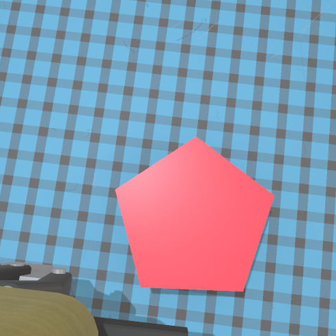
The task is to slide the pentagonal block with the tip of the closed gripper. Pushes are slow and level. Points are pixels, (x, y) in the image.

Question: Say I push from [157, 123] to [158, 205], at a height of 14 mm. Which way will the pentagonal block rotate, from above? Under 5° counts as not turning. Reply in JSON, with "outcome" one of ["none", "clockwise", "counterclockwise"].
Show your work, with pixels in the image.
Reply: In the image, it goes mostly down.
The center of mass is at [192, 219].
The push's line passes left of the center of mass.
Pushing down, left of the center of mass, turns it counterclockwise.
Answer: {"outcome": "counterclockwise"}
